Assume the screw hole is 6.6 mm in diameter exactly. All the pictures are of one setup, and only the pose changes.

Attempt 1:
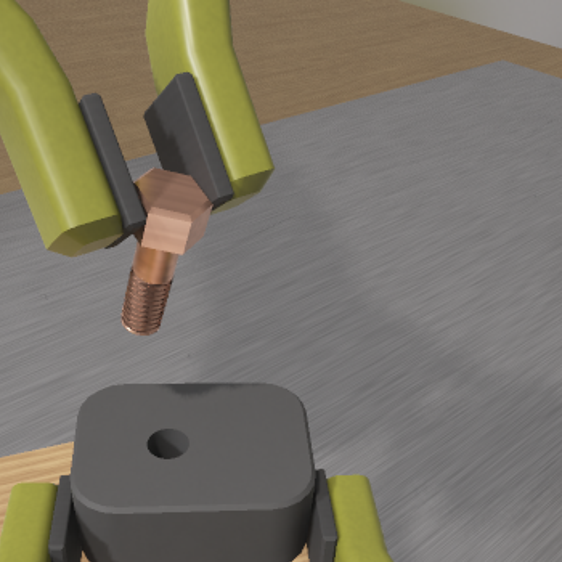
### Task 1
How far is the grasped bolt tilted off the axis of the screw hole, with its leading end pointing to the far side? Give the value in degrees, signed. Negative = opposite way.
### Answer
7

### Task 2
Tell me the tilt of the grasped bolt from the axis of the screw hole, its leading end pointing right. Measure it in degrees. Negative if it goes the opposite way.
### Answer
-13

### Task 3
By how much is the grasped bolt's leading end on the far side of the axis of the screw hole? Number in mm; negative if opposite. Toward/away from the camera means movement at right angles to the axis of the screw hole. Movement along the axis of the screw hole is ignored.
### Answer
7.2
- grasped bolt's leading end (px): (140, 322)

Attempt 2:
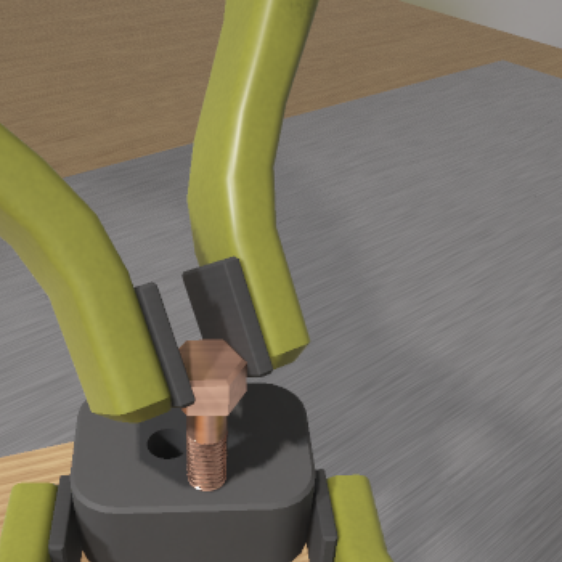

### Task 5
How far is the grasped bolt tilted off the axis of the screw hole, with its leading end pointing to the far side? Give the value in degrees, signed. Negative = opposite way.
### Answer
0

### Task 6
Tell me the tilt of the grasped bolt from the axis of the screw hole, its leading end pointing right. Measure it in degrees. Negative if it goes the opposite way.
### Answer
0

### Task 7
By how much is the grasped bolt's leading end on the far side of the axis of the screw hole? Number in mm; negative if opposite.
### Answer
-7.5
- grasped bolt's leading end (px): (206, 477)

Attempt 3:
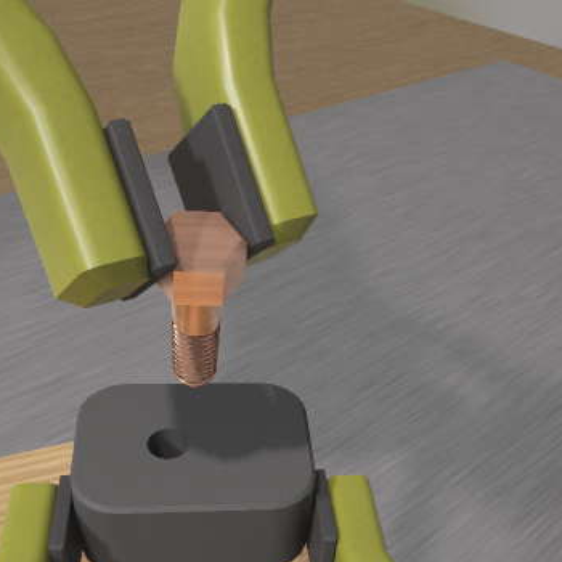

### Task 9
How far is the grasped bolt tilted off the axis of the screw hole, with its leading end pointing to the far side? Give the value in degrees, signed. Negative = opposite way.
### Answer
11

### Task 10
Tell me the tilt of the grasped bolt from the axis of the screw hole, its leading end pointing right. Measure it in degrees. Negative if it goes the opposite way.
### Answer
-1

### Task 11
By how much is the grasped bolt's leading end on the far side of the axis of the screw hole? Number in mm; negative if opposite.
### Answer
-8.0
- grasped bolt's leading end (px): (194, 369)

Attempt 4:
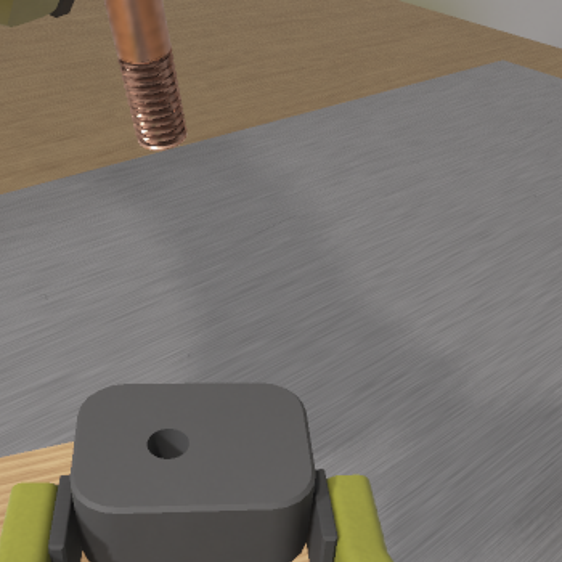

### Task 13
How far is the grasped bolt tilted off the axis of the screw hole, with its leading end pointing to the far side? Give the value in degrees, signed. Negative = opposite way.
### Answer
5

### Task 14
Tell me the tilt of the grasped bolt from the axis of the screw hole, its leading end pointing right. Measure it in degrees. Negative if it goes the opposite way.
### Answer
9

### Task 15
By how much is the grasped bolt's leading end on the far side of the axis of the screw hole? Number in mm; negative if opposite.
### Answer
1.0
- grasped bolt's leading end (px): (162, 137)
